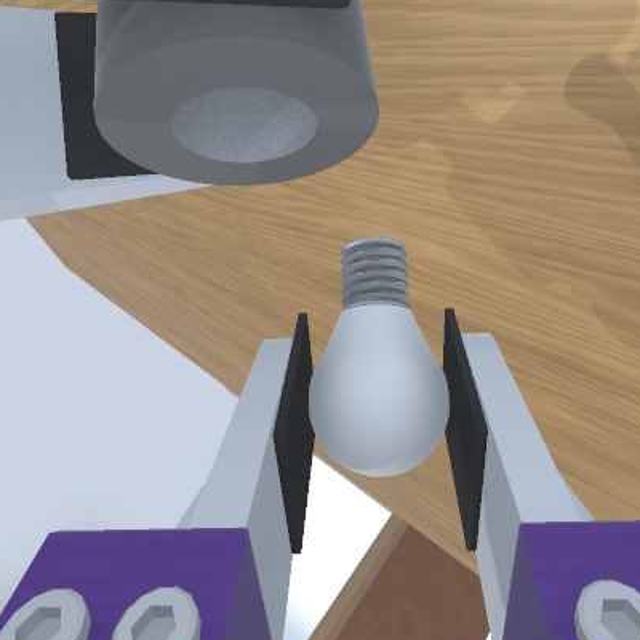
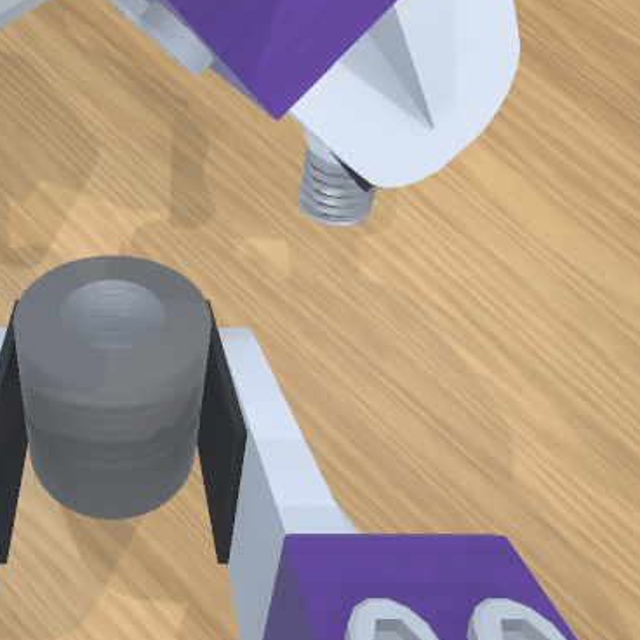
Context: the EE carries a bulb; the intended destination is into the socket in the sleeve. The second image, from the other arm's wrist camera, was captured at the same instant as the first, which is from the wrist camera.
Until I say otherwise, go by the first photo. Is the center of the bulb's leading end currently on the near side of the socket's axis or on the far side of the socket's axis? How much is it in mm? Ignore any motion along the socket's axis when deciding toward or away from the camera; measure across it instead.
Far side, 43.5 mm
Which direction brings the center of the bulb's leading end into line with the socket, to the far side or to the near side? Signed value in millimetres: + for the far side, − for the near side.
-43.5
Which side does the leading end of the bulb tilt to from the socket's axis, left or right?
Right
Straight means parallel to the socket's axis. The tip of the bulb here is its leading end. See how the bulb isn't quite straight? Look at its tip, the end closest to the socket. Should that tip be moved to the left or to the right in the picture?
Left
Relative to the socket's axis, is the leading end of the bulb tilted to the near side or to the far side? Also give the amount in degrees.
Far side, 5 degrees
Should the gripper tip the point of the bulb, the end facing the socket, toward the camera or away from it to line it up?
Toward the camera
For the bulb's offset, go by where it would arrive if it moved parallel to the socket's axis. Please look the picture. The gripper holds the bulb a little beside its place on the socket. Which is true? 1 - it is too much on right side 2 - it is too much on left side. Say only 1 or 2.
1
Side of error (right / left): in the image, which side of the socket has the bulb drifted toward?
Right
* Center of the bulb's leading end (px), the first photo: [373, 248]
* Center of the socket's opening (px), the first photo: [246, 129]
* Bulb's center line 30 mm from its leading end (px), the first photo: [379, 426]
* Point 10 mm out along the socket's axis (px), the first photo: [253, 228]
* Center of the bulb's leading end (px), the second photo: [332, 206]
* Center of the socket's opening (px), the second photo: [112, 311]
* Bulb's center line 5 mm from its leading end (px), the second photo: [338, 182]
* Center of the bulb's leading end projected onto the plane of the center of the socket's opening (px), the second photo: [331, 211]
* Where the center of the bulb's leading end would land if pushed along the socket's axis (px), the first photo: [372, 243]
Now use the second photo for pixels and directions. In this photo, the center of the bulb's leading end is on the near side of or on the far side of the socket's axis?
Far side
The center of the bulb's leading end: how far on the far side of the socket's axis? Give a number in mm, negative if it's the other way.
35.2
